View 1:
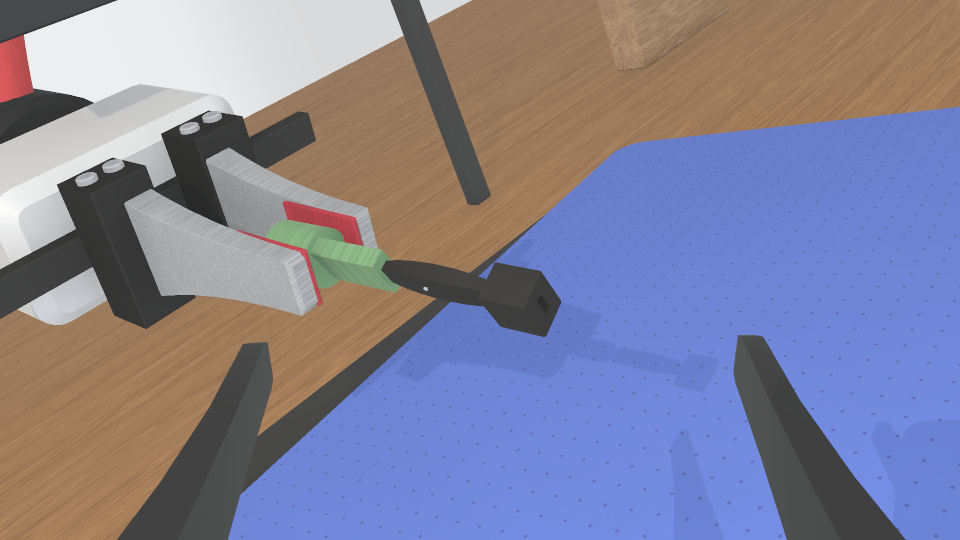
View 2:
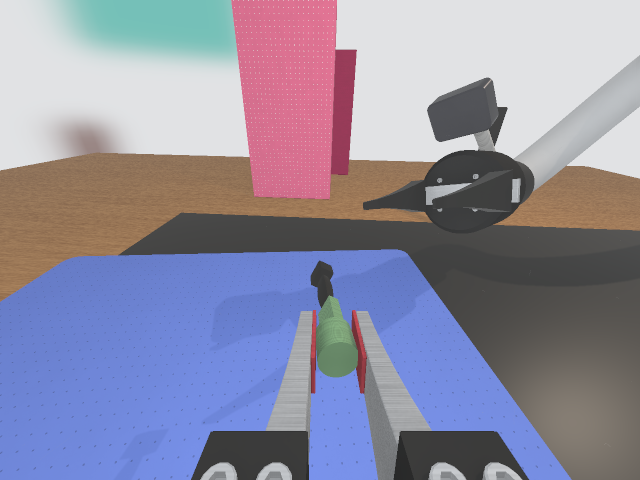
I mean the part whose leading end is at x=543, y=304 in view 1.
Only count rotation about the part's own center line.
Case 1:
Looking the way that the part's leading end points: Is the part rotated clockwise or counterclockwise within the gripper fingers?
Clockwise
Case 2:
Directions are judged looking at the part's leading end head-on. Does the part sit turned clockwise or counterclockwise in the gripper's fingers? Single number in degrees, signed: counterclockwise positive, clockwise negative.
28
